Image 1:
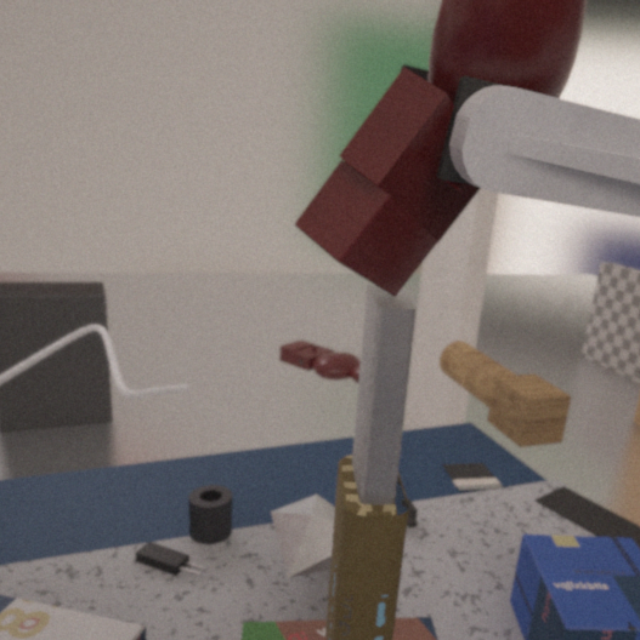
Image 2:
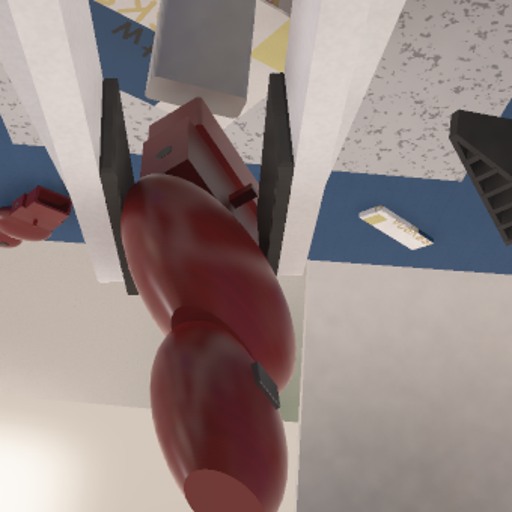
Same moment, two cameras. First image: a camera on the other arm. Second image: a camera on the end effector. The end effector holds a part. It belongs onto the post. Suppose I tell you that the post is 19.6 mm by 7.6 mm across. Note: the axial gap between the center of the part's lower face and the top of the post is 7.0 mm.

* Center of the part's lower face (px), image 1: [348, 263]
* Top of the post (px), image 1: [390, 296]
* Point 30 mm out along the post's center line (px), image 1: [405, 139]
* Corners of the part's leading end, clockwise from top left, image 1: [291, 223], [355, 263], [396, 298], [338, 263]
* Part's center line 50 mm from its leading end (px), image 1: [519, 37]
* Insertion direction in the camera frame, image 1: [-0.10, 0.94, 0.33]
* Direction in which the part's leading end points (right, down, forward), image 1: [-0.62, 0.77, 0.15]
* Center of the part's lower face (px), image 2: [205, 157]
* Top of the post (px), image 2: [195, 98]
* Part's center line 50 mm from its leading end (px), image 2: [213, 300]
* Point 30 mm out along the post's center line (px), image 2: [178, 233]
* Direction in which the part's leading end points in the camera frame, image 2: [-0.02, -0.55, 0.84]
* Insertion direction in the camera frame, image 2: [0.10, -0.91, 0.41]
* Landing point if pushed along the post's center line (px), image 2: [208, 129]
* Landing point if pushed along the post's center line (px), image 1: [345, 299]

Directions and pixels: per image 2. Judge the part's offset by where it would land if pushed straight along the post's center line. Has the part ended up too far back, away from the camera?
Yes

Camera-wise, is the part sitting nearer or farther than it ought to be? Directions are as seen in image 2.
farther

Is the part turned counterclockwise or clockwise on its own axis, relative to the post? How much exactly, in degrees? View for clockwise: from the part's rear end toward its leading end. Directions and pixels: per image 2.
Clockwise, 42 degrees

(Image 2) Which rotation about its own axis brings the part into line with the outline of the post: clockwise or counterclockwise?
Counterclockwise

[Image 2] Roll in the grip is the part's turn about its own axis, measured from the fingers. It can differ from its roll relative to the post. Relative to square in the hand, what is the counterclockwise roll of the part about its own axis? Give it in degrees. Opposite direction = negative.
30

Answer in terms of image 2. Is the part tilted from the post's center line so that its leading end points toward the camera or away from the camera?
Away

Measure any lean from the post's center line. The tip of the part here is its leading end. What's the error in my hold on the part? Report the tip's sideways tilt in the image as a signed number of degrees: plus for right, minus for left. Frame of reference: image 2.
-4°

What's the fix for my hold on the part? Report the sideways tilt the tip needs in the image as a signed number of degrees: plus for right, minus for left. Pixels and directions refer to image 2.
4°

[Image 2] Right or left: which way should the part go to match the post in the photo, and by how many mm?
Left, 3 mm

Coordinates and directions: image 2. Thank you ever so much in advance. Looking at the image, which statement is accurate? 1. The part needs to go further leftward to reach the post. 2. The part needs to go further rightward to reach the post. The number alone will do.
1

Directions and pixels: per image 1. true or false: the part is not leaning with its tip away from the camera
true

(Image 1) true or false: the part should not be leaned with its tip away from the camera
false

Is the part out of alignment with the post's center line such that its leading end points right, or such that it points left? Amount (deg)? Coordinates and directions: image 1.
Left, 33 degrees

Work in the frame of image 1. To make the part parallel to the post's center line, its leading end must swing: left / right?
Right
